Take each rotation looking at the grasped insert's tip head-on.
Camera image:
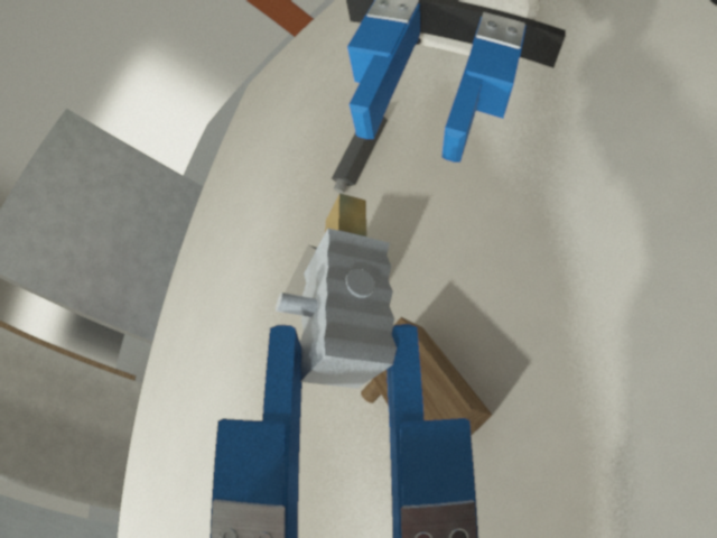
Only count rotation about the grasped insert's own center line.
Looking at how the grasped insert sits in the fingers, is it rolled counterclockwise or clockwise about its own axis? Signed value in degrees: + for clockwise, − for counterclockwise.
-22
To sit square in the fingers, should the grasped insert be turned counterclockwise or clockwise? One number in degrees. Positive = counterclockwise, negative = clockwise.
-22
